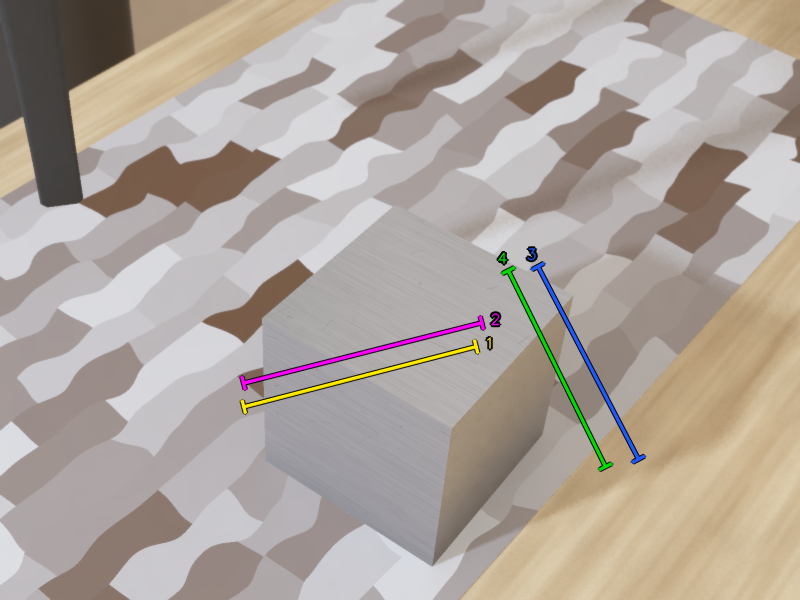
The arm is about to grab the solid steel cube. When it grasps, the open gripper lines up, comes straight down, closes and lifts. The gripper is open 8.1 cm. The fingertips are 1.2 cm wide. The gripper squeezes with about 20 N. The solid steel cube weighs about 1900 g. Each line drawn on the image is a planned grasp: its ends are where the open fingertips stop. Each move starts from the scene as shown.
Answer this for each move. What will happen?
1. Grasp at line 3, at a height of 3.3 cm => The fingers miss it, and close on air.
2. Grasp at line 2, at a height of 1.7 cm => It slips out of the fingers as they lift.
